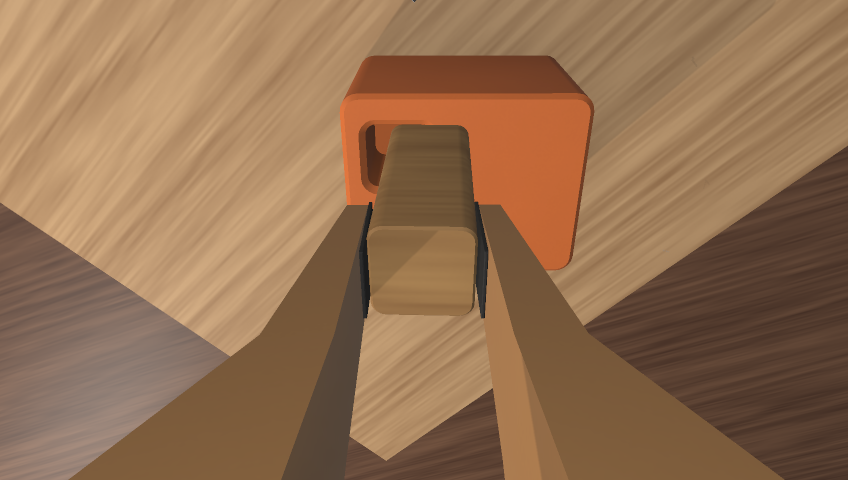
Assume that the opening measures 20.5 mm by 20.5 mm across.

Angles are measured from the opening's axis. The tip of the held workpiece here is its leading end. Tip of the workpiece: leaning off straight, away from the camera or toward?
Toward
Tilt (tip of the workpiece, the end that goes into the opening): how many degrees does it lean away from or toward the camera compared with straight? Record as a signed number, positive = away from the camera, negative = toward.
-2°
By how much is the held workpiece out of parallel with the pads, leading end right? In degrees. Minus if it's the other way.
+2
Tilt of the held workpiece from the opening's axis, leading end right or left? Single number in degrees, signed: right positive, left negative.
+1
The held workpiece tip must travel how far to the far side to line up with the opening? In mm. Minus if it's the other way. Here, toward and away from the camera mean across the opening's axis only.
+10.5
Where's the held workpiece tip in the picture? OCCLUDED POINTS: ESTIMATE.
(429, 160)
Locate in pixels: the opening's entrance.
(399, 158)
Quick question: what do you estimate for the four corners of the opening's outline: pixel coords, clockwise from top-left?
(364, 126), (432, 126), (432, 188), (367, 188)
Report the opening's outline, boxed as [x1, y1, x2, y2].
[364, 126, 432, 188]
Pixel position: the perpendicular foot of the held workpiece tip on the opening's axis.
(394, 194)
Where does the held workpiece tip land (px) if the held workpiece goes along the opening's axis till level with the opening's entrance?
(430, 127)
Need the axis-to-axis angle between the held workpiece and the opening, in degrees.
2
